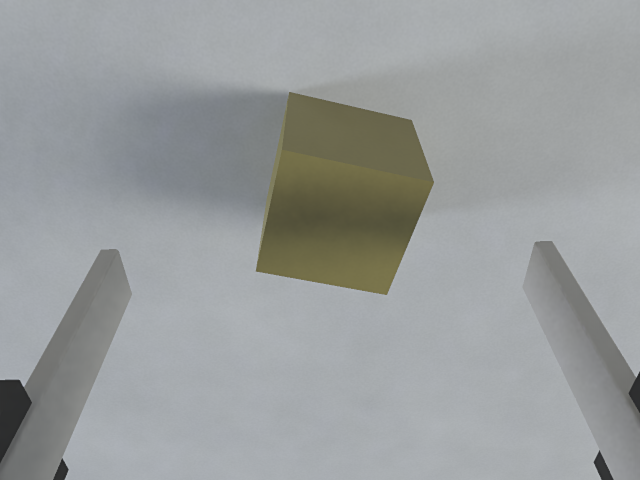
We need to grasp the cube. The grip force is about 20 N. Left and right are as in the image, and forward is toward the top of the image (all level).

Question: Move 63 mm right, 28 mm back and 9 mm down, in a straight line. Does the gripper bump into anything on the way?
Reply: No
